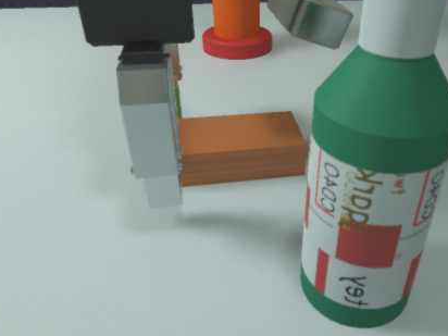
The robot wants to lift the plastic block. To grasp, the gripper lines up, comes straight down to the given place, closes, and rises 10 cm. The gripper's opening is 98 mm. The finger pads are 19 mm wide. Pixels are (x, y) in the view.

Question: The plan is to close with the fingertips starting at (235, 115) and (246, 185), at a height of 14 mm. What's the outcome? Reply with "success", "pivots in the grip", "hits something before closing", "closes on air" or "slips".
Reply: success
